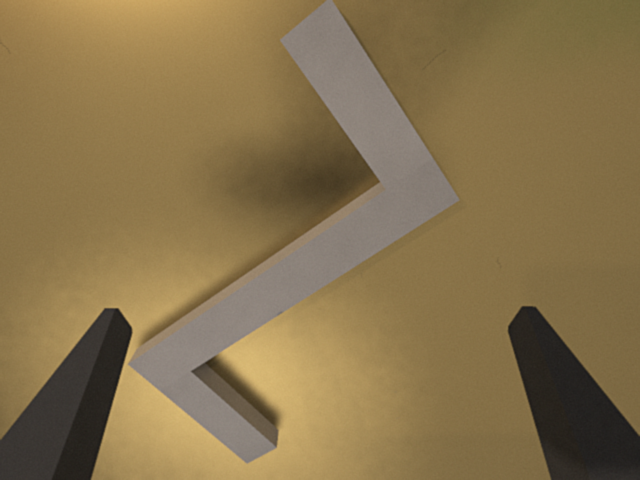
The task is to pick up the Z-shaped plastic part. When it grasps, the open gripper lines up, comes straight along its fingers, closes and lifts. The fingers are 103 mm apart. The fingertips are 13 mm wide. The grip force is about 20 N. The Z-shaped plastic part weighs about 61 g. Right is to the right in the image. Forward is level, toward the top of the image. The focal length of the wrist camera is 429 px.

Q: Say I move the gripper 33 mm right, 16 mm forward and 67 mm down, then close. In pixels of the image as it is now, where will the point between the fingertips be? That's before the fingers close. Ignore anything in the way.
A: (403, 181)

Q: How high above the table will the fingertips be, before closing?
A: 7 mm

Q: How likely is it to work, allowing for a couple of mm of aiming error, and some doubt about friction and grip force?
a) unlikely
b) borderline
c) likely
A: b

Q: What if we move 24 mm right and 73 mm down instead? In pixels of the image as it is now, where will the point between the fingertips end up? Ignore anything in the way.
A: (376, 214)

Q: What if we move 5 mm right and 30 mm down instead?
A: (336, 262)

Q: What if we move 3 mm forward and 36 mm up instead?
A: (320, 418)

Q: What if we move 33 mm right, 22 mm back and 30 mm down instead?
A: (413, 318)

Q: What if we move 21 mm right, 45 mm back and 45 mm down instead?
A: (371, 344)

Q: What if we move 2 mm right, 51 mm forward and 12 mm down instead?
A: (328, 109)
